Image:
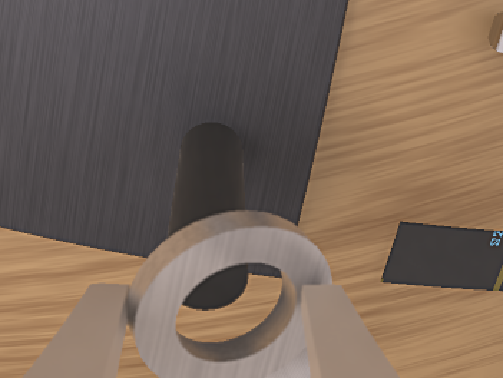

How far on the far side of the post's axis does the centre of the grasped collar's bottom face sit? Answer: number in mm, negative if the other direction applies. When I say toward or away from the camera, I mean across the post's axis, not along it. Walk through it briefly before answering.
Leading end at [225, 295], post at [205, 276]
Gap along the axis ≈ 8.3 mm
Pushed straight on, it lands at [225, 266]
Its miss has a component of 10.3 px to the near side
Scale that way ≈ 5.23 px/mm
Offset = 10.3 / 5.23 = 2.0 mm
Answer: -2.0

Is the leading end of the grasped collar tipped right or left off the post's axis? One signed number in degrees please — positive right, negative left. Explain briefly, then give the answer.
Leading end at [225, 295]
10 mm back along its center line: [250, 334]
If it were straight, that would be at [224, 334]
The difference has a component of 25.5 px right
At about 7.49 px/mm, that's 25.5 / 7.49 = 3.4 mm
Its tail end leans asin(3.4 / 10) = 20° that way, so its leading end points left
Answer: -20
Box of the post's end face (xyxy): [161, 240, 248, 310]
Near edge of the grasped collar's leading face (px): [229, 211]
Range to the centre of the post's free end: 12.6 cm
